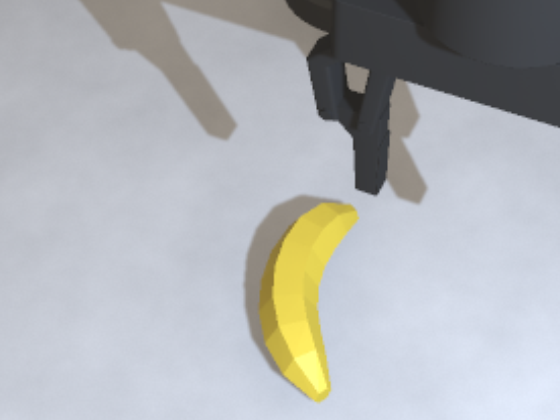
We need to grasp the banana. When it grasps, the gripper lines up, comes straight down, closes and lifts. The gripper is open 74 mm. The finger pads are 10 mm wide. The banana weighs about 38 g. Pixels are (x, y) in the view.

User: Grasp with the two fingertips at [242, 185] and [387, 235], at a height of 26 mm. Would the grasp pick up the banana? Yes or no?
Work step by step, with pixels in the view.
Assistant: Way in: clear.
Between the pads: nothing. They close 3 mm short of it.
Answer: No
